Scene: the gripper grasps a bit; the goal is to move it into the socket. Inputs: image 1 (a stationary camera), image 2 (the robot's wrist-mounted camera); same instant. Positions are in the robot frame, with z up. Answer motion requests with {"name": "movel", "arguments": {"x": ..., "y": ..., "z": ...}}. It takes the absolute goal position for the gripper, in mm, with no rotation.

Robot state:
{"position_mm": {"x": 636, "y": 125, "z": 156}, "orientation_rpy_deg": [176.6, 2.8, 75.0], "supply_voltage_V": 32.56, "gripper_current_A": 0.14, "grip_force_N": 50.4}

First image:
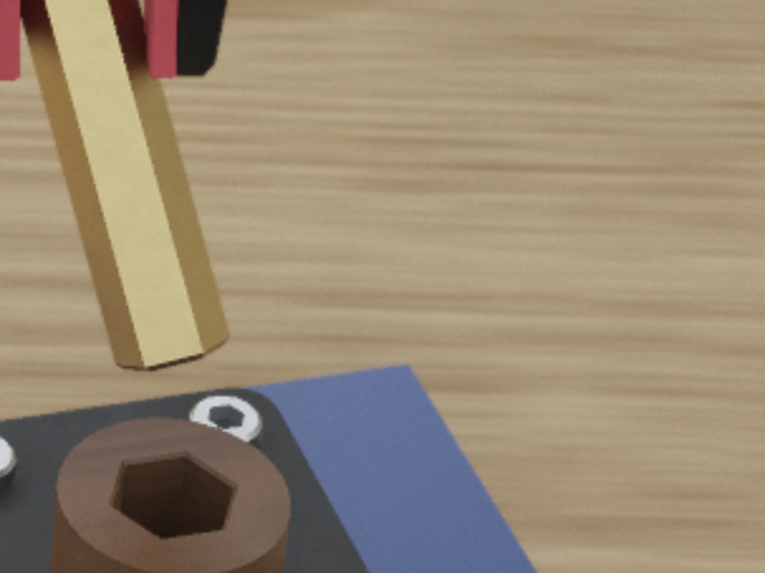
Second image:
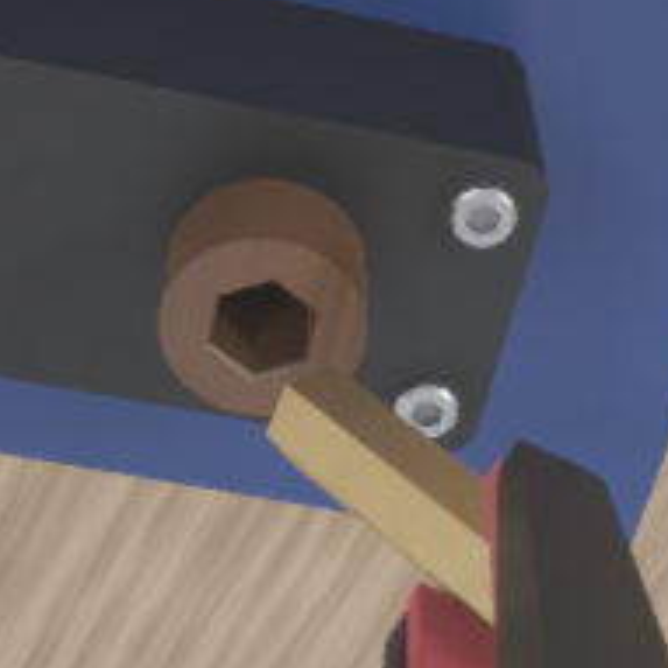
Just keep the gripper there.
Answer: {"name": "movel", "arguments": {"x": 636, "y": 125, "z": 156}}
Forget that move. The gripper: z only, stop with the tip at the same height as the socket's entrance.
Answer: {"name": "movel", "arguments": {"x": 636, "y": 125, "z": 146}}
